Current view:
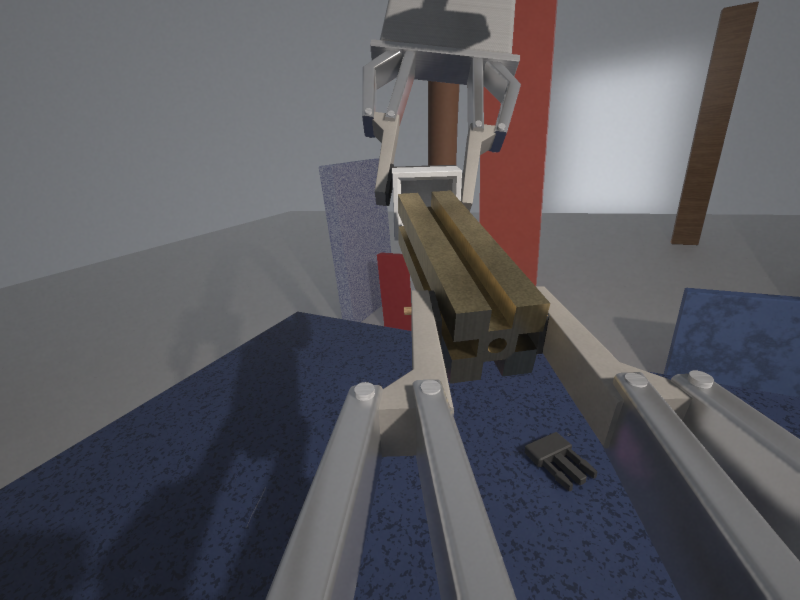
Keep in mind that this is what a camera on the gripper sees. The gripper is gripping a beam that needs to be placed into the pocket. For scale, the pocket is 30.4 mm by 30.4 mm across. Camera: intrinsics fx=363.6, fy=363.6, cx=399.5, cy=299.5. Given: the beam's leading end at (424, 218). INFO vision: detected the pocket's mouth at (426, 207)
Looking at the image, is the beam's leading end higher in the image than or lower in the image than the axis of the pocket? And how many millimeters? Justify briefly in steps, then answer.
Leading end at (424, 218), pocket at (426, 207)
Gap along the axis ≈ 9.5 mm
Pushed straight in, it lands at (422, 214)
Its miss has a component of 7.0 px toward the bottom of the picture
Scale that way ≈ 1.68 px/mm
Offset = 7.0 / 1.68 = 4.2 mm
Answer: lower, 4.2 mm

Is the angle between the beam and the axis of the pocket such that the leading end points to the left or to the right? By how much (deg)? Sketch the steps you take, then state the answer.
Leading end at (424, 218)
50 mm back along its center line: (447, 258)
If it were straight, that would be at (433, 246)
The difference has a component of 14.9 px to the right
At about 2.17 px/mm, that's 14.9 / 2.17 = 6.9 mm
Its rear end leans asin(6.9 / 50) = 8° that way, so its leading end points to the left
Answer: left, 8°

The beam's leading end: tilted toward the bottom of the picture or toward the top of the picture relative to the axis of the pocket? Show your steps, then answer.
Leading end at (424, 218)
50 mm back along its center line: (447, 258)
If it were straight, that would be at (433, 246)
The difference has a component of 13.0 px toward the bottom of the picture
At about 2.07 px/mm, that's 13.0 / 2.07 = 6.3 mm
Its rear end leans asin(6.3 / 50) = 7° that way, so its leading end points toward the top of the picture
Answer: up
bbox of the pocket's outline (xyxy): [400, 179, 453, 232]
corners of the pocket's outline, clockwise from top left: (400, 181), (453, 179), (451, 231), (402, 232)
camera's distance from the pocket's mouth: 22.4 cm
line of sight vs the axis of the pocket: 14°
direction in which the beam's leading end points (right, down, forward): [-0.16, -0.56, 0.82]
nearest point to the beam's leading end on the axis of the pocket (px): (428, 210)
